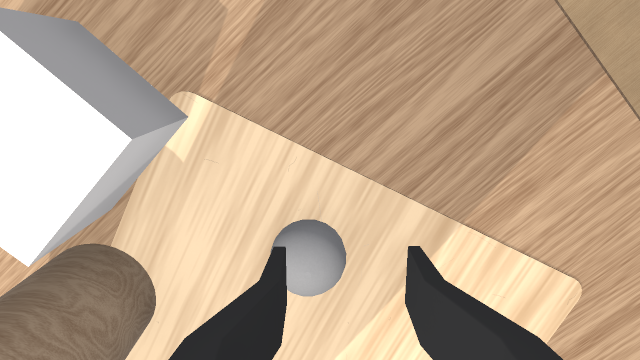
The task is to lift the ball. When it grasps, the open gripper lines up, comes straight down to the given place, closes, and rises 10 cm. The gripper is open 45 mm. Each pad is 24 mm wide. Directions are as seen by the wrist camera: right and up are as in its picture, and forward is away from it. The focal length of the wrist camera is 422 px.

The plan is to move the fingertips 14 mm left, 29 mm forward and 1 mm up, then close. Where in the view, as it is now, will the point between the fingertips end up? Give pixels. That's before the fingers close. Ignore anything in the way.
(310, 258)

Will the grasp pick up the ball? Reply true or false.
true

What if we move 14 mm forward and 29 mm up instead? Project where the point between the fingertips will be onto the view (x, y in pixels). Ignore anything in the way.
(344, 196)

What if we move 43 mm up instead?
(346, 162)

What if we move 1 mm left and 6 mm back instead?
(343, 278)

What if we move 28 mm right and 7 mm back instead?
(426, 280)
